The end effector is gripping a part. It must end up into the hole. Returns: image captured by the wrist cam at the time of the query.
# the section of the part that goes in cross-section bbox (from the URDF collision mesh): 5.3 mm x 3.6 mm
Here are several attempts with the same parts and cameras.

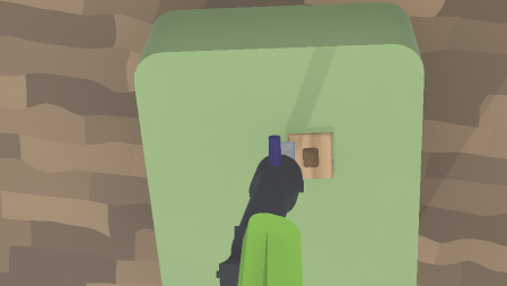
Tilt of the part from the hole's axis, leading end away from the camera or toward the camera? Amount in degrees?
away, 6°
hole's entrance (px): (310, 157)
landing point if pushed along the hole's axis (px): (288, 149)

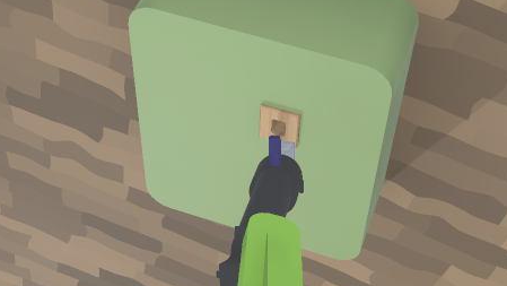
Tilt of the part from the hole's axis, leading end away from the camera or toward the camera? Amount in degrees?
away, 27°
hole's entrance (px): (278, 127)
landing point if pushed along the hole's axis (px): (304, 115)

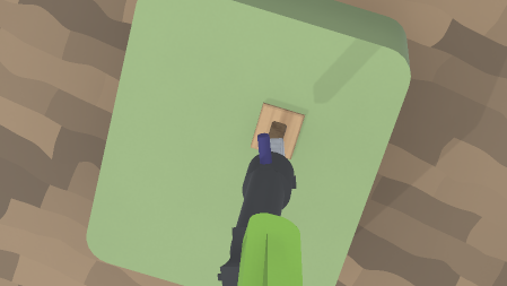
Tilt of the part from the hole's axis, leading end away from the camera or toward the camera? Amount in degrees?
0°
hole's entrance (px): (277, 132)
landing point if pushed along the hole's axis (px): (279, 137)

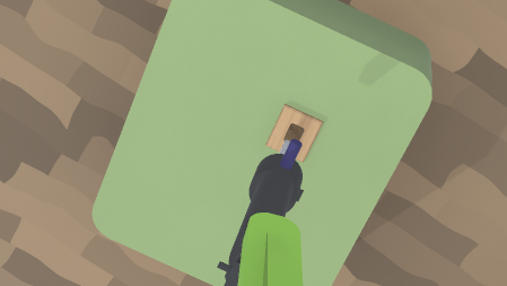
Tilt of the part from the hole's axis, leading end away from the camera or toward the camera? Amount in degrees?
0°
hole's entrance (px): (293, 134)
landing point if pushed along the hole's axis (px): (293, 135)

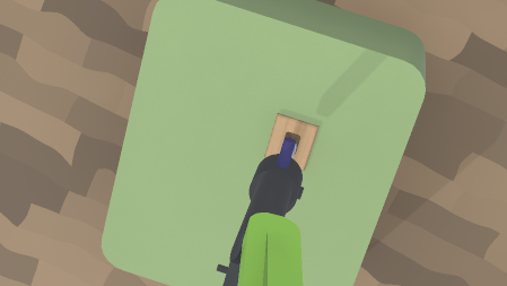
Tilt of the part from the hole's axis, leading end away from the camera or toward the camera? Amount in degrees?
0°
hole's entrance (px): (290, 143)
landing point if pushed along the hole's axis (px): (290, 143)
